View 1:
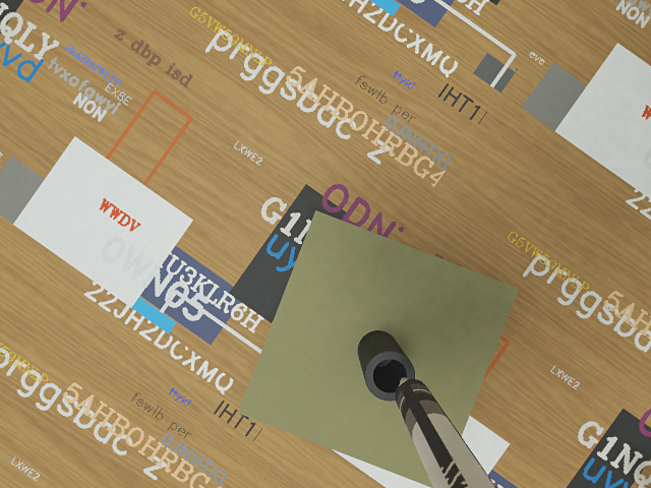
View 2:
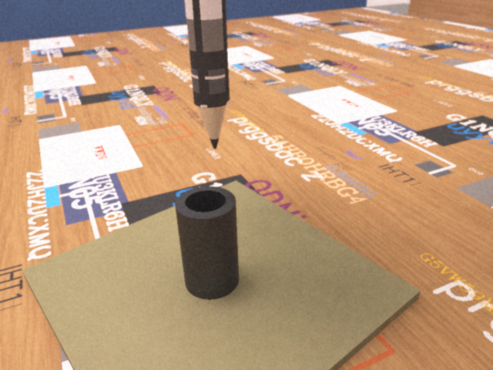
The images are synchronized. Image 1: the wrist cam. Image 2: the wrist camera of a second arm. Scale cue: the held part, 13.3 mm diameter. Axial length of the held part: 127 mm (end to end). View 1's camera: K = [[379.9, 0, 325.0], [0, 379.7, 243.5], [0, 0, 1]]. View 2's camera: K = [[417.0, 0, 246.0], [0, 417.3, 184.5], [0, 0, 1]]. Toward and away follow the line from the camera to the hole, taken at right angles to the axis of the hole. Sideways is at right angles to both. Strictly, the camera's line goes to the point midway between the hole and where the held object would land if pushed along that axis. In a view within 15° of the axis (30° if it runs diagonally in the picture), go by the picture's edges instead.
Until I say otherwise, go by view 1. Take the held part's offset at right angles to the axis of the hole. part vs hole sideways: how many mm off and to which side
4.6 mm, right
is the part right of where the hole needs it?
yes
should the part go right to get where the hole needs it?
no
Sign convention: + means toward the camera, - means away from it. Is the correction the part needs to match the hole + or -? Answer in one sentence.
The correction is -.
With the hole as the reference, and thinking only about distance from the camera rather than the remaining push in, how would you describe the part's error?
Closer to the camera than the target
